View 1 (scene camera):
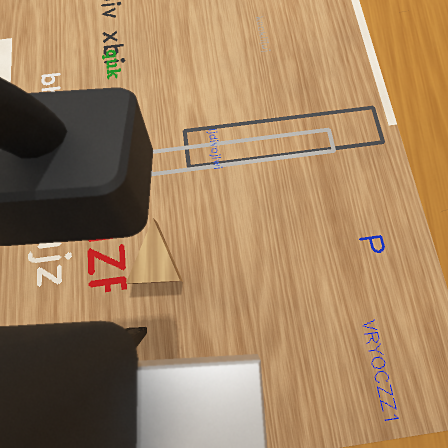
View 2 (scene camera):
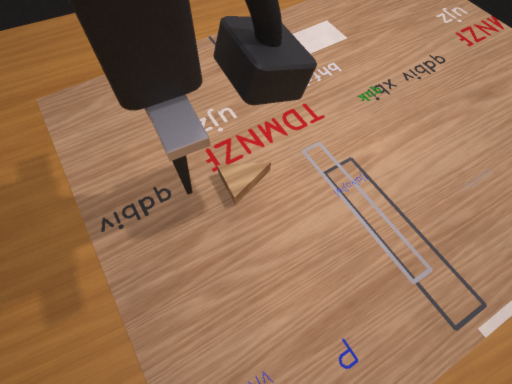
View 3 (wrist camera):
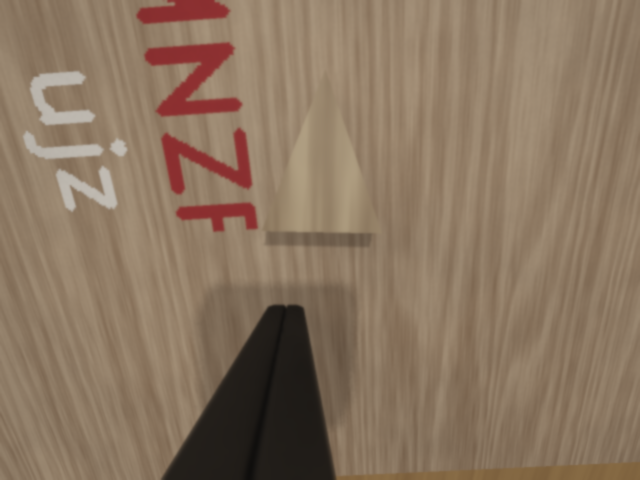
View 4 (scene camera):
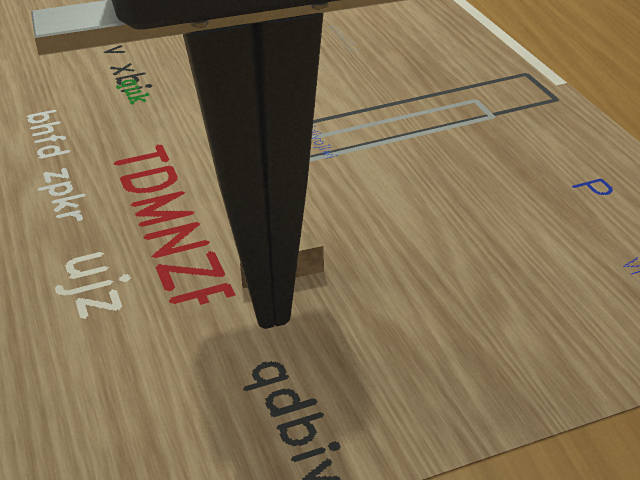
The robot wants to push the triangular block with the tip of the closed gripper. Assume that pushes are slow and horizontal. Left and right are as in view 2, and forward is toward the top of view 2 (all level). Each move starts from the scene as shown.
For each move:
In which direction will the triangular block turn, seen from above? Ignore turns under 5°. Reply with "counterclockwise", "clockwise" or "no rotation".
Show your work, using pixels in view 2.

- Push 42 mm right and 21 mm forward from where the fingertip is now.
Center of mass: (241, 178)
Path: (188, 189) to (240, 167)
Looking along the push, its line passes 11 mm left of the center of mass.
Pushing on the left turns it clockwise.
Answer: clockwise

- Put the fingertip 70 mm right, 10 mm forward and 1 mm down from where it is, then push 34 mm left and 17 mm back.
Center of mass: (241, 178)
Path: (275, 179) to (233, 197)
Looking along the push, its line passes 12 mm left of the center of mass.
Pushing on the left turns it clockwise.
Answer: clockwise

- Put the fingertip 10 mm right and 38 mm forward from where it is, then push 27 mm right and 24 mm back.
Center of mass: (241, 178)
Path: (203, 150) to (234, 173)
The line of the push goes through the center of mass.
The fingertip meets that side 45° from head-on, so it slides along it, and the force ends up right of the center of mass.
That turns it counterclockwise.
Answer: counterclockwise
